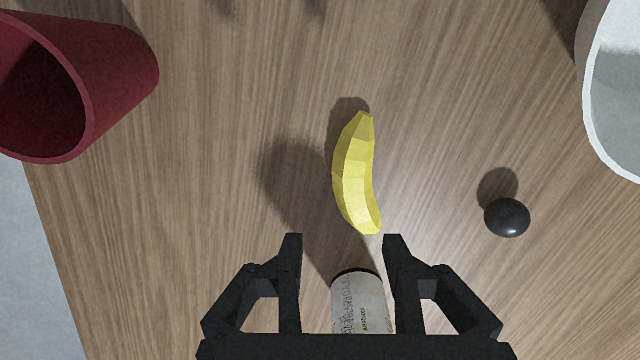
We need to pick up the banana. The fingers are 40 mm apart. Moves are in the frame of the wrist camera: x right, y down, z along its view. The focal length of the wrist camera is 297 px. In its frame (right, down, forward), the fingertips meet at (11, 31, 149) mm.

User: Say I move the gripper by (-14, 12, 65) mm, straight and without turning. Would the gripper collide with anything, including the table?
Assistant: No

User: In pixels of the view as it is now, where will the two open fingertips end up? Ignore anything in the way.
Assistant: (288, 239) and (343, 239)

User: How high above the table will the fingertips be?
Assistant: 42 mm
